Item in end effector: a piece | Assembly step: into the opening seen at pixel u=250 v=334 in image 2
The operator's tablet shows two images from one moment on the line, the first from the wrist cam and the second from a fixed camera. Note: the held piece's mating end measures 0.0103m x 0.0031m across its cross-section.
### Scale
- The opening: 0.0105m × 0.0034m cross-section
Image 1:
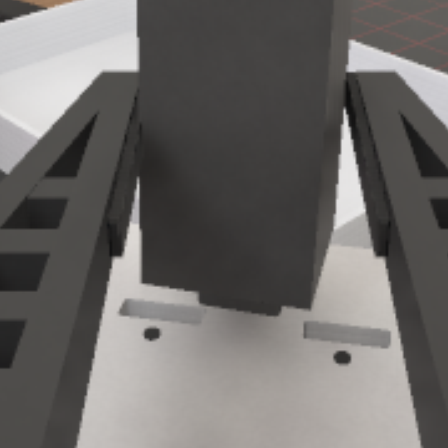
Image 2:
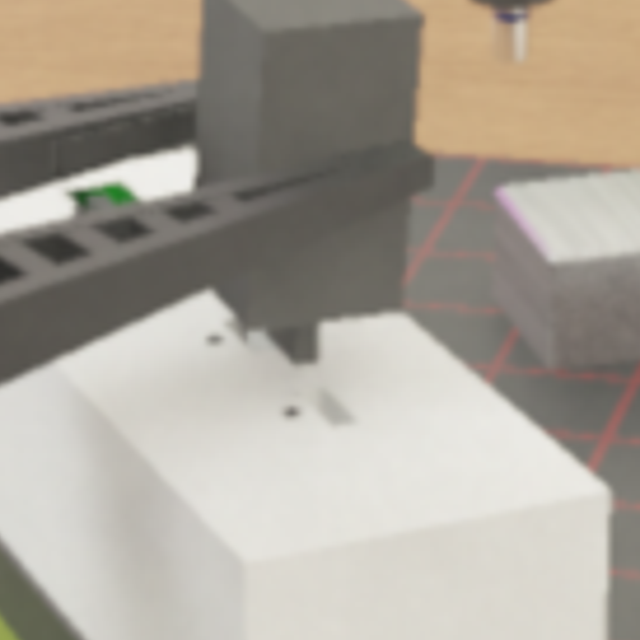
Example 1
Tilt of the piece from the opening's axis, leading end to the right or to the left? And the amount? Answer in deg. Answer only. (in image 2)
left, 4°
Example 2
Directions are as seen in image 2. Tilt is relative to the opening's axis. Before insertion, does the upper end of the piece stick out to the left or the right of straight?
right
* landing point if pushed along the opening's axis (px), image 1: (241, 316)
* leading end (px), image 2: (290, 348)
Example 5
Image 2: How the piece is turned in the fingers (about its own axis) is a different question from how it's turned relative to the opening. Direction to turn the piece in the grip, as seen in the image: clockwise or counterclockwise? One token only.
counterclockwise
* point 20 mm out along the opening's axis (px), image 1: (154, 171)
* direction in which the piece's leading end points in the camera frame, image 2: [0.02, 0.88, 0.48]
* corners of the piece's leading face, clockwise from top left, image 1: (205, 291), (282, 303), (278, 317), (199, 304)
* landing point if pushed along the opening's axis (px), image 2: (290, 363)
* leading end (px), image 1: (241, 303)
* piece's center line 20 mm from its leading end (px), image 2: (300, 186)
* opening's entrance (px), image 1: (162, 311)
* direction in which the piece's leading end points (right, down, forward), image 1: [-0.04, 0.91, 0.41]
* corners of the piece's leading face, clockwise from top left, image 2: (263, 333), (287, 330), (318, 363), (293, 366)
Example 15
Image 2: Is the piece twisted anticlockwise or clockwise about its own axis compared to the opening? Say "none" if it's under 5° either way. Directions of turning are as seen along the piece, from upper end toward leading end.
none
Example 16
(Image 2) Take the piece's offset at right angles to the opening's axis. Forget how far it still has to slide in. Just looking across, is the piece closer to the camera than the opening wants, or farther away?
closer
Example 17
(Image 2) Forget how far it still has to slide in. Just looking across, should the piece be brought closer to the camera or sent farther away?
farther away
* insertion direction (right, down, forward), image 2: [0.08, 0.88, 0.47]
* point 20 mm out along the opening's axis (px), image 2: (248, 175)
